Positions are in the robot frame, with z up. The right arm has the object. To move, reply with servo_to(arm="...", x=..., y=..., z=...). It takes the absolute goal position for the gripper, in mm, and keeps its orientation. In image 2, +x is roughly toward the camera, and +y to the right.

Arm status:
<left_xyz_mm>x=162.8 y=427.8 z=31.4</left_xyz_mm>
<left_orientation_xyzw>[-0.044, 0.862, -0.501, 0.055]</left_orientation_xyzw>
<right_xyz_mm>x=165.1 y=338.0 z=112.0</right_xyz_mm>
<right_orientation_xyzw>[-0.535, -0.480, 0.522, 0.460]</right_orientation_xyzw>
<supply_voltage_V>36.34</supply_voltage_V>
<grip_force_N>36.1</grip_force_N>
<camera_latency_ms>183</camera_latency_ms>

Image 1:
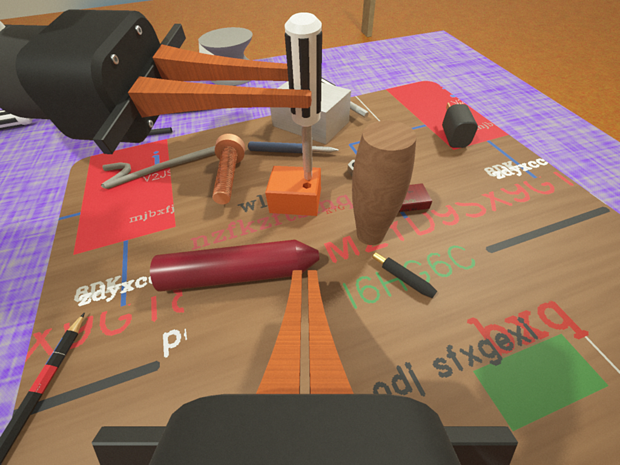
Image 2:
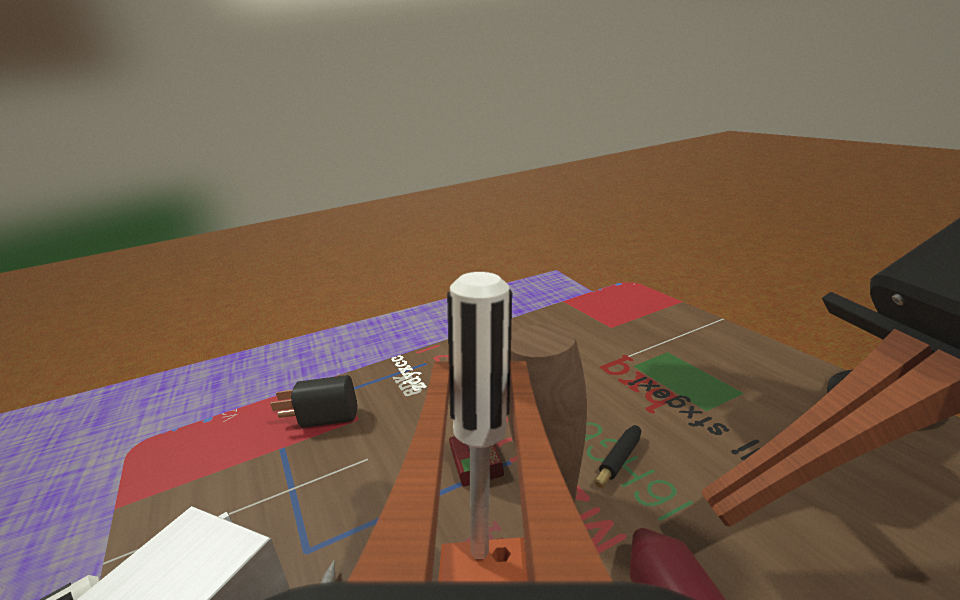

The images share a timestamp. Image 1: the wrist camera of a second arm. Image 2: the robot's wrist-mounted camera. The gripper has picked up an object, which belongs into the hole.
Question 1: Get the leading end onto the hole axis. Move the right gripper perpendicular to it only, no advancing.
servo_to(arm="right", x=165.1, y=346.8, z=112.0)
